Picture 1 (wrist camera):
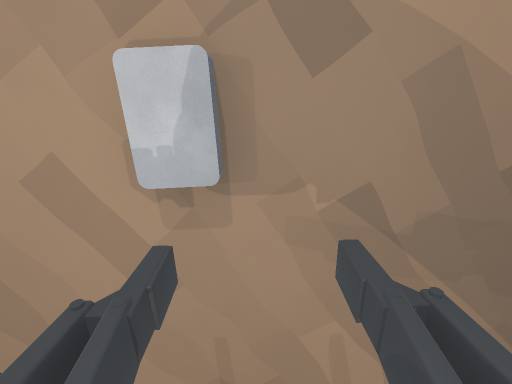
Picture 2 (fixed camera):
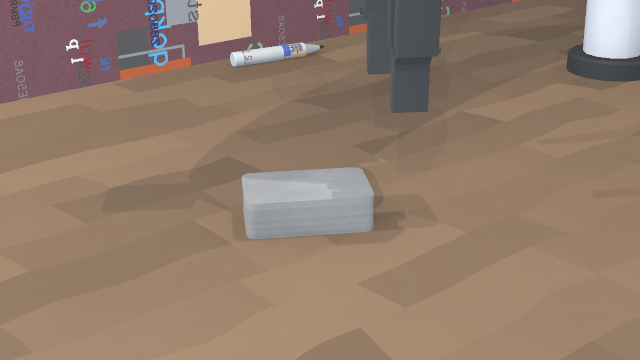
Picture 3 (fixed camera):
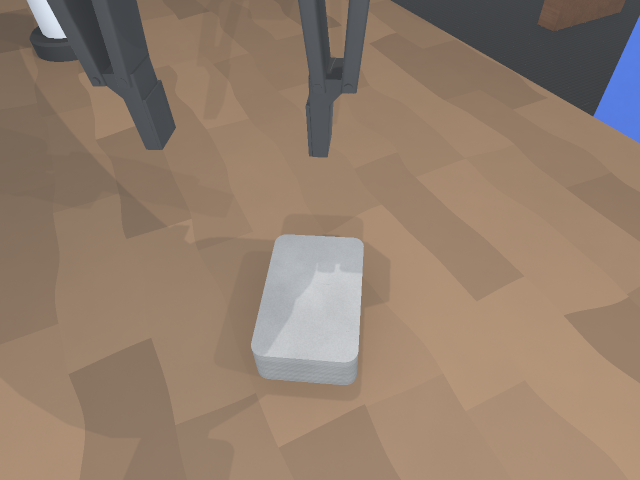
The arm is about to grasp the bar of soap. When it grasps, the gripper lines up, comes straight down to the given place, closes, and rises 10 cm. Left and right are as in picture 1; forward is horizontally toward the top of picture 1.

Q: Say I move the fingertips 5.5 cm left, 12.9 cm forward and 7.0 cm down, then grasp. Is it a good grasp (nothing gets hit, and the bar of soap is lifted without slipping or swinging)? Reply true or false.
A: false

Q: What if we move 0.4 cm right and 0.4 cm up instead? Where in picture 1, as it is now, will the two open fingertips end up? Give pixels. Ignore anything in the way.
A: (182, 268) and (347, 263)

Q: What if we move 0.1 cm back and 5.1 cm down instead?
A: (194, 221) and (314, 218)
